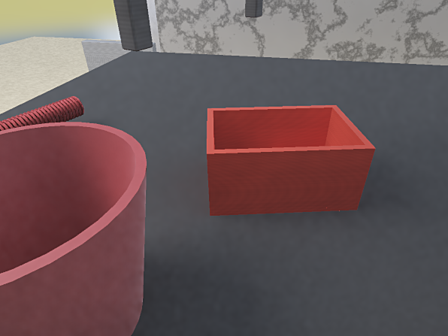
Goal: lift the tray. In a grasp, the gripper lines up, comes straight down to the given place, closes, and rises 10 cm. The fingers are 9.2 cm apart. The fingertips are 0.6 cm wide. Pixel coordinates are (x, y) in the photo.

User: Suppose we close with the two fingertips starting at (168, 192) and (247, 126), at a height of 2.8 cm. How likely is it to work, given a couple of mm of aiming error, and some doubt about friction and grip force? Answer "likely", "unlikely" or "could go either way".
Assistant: unlikely
